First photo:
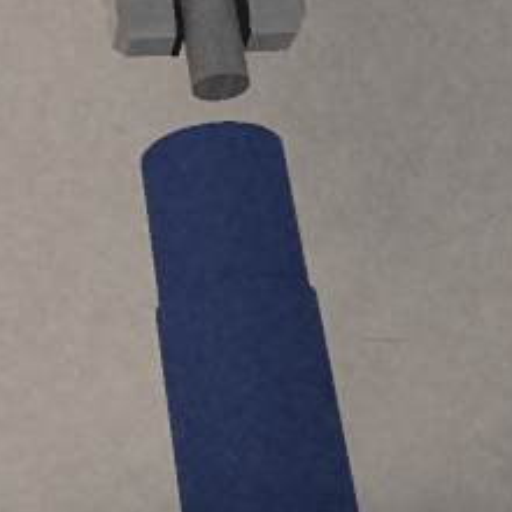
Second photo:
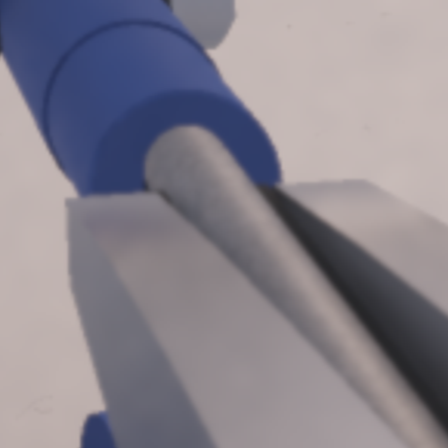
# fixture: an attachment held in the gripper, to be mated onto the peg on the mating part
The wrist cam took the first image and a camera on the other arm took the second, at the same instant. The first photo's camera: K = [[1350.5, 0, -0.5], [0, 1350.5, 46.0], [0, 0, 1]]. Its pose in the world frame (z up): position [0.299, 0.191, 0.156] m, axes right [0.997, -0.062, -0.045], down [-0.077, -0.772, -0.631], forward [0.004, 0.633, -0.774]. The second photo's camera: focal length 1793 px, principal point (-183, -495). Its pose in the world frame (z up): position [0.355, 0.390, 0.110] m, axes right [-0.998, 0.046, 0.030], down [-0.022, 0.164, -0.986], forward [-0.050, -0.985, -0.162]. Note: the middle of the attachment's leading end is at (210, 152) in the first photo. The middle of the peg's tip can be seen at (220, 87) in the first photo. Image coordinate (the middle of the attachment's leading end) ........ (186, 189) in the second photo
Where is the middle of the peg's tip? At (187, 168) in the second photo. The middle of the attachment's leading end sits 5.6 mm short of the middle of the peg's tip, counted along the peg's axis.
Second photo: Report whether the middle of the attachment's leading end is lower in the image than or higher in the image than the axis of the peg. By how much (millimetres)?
3.6 mm lower
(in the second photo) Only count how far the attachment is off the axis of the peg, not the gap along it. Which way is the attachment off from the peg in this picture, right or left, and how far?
Right, 1.4 mm
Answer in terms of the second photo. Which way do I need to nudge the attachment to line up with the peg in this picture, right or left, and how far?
Left, 1.4 mm
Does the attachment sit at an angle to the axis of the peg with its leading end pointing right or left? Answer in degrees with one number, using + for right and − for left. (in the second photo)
0
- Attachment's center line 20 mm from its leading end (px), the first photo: (241, 341)
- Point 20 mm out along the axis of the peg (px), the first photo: (252, 271)
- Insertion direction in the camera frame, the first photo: [-0.07, -0.86, 0.50]
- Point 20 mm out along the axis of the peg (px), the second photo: (124, 77)
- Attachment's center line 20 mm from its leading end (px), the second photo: (126, 99)
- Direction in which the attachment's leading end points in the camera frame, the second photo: [0.05, 0.00, -1.00]
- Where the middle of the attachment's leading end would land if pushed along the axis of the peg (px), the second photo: (206, 219)
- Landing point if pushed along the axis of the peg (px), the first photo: (203, 104)
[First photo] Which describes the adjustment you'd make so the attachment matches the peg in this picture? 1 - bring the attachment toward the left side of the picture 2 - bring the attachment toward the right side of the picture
2
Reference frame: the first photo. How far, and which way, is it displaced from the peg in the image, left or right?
2.1 mm left
